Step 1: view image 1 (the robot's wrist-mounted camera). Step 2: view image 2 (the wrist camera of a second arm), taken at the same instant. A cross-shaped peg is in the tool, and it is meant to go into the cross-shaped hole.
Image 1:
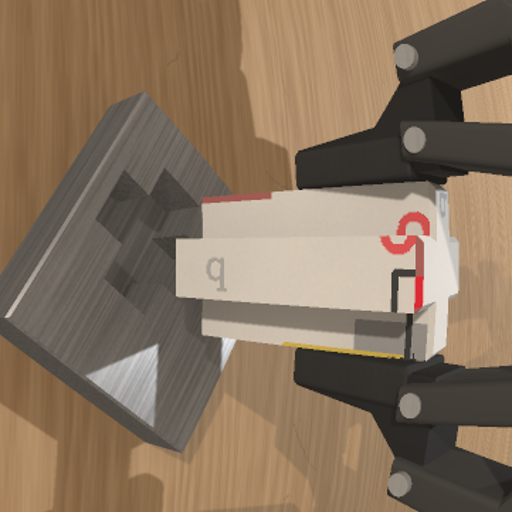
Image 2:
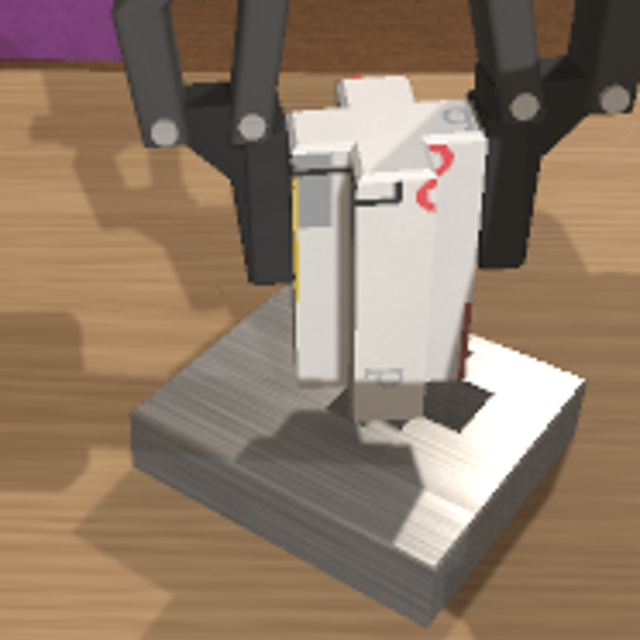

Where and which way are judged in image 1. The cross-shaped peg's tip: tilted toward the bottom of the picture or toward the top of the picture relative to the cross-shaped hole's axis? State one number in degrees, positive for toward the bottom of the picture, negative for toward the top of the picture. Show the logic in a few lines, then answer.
Tip at [215, 265]
50 mm back along its center line: [405, 269]
If it were straight, that would be at [398, 253]
The difference has a component of 17.7 px toward the bottom of the picture
At about 5.12 px/mm, that's 17.7 / 5.12 = 3.5 mm
Its back end leans asin(3.5 / 50) = 4° that way, so its tip points toward the top of the picture
Answer: -4
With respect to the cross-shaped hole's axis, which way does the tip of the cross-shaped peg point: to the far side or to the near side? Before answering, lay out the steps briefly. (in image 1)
If it were straight, the cross-shaped peg would be seen about 49° from end-on
It's seen about 53° from end-on
Its back end leans 53 - 49 = 4° to the far side, so its tip points to the near side
Answer: Near side
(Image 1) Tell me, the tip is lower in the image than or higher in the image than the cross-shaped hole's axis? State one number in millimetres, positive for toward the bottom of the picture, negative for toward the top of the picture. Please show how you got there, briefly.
Tip at [215, 265], cross-shaped hole at [155, 239]
Gap along the axis ≈ 11.6 mm
Pushed straight in, it lands at [182, 267]
Its miss has a component of 30.2 px toward the bottom of the picture
Scale that way ≈ 3.84 px/mm
Offset = 30.2 / 3.84 = 7.9 mm
Answer: 7.9
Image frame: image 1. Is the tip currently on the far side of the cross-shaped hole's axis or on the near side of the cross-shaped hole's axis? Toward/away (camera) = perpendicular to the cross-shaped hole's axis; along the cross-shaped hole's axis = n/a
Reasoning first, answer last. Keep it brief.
Image 1: tip at [215, 265], cross-shaped hole at [155, 239]
Image 2: tip at [376, 365], cross-shaped hole at [401, 379]
Let g be the gap along the axis, d the offset away from image 1's camera, and s the offset downward in image 1
s ≈ 7.9 mm
In image 1 it looks 14.3 mm out along the axis: 0.68 g + 0.73 d - 0.03 s = 14.3
In image 2 it looks 2.1 mm out along the axis: 0.78 g - 0.61 d - 0.17 s = 2.1
Solving: g = 11.6 mm, d = 9.1 mm
Answer: Far side
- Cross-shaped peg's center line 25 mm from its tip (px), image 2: [379, 270]
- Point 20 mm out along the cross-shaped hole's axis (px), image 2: [410, 304]
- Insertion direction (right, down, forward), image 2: [0.02, 0.82, 0.57]
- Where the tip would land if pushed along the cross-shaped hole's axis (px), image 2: [372, 408]
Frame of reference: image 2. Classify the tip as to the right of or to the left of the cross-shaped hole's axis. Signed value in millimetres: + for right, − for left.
-5.3
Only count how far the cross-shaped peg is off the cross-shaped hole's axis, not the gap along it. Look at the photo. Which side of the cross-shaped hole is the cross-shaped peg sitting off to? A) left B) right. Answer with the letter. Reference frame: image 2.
A
